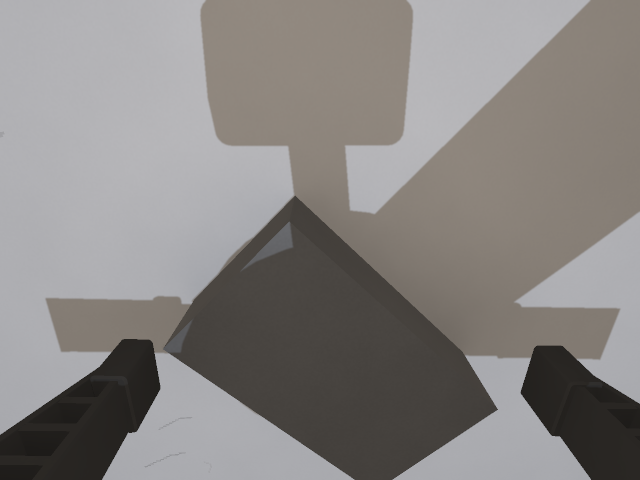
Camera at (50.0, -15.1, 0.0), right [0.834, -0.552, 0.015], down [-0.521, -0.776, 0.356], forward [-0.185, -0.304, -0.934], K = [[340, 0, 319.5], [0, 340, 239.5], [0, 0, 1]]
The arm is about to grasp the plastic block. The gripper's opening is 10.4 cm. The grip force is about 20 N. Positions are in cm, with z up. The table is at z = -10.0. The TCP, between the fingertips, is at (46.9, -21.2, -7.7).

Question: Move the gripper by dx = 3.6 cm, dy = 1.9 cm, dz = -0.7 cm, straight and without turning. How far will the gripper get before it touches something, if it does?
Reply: About 0.9 cm
